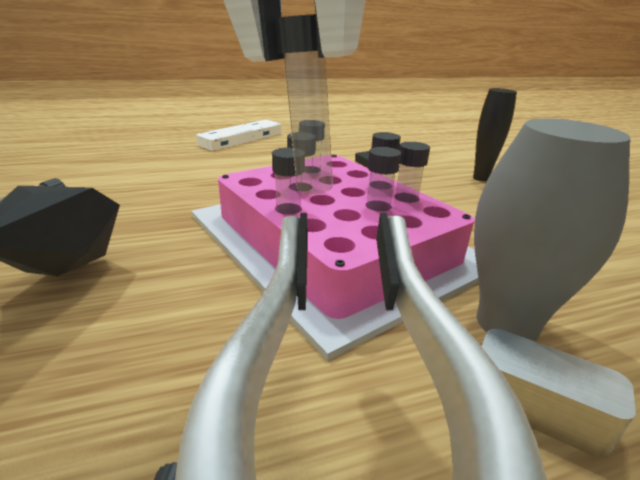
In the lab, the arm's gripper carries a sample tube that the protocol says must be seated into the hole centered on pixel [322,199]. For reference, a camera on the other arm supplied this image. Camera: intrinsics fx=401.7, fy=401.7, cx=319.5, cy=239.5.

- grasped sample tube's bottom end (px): (315, 188)
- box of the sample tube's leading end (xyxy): [299, 183, 331, 194]
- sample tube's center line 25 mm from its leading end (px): (309, 121)
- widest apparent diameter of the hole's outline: 26 px
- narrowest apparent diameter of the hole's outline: 11 px
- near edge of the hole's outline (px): (322, 205)
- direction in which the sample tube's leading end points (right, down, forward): [0.07, 0.89, 0.45]
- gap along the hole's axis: 37 mm
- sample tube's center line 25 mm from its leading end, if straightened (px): (317, 121)
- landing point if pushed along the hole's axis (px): (312, 270)

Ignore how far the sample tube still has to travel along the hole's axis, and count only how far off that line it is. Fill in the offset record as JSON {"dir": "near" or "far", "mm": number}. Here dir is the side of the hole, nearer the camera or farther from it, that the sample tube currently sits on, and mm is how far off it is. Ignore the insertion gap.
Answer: {"dir": "near", "mm": 74}

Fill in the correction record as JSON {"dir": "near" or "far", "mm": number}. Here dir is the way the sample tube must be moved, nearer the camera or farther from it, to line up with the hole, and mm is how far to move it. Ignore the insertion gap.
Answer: {"dir": "far", "mm": 74}

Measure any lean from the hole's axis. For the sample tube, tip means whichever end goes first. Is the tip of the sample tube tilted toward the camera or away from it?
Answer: toward

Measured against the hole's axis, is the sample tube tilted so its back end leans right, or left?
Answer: left

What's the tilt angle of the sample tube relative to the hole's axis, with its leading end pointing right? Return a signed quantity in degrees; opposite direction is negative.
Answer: +6
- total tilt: 7°
